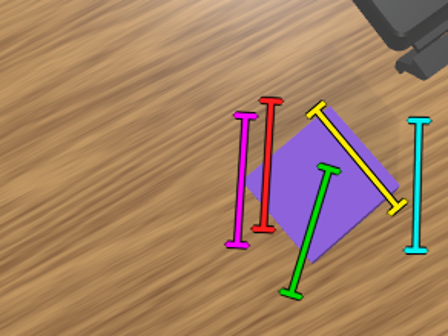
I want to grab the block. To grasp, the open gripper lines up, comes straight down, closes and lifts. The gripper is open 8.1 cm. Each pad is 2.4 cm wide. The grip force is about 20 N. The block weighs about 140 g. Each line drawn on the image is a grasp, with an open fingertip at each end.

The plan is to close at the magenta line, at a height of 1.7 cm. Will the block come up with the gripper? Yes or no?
No
